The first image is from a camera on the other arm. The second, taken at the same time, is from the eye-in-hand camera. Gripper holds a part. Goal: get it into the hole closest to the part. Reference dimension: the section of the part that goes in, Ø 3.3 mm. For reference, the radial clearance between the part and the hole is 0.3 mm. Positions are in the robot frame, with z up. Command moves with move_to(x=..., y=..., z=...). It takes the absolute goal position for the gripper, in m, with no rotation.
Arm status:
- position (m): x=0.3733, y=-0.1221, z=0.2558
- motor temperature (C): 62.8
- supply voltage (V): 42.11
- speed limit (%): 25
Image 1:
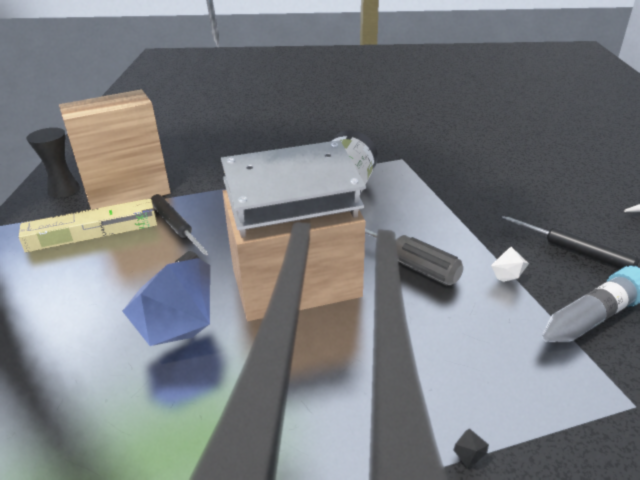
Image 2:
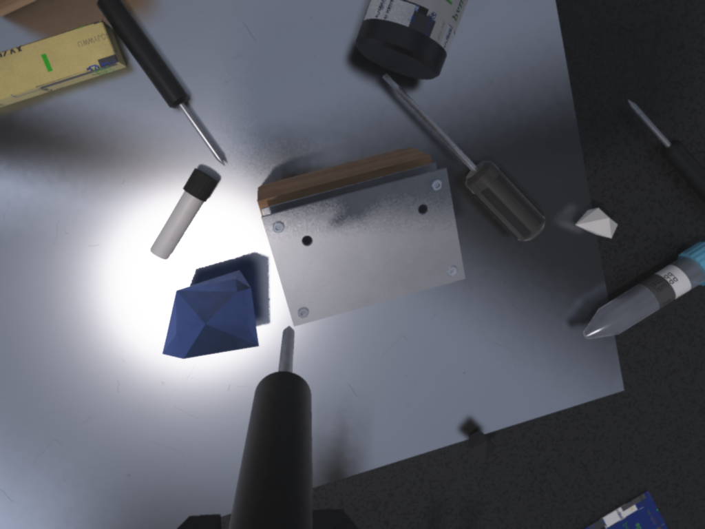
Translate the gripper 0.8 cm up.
move_to(x=0.3733, y=-0.1221, z=0.2638)
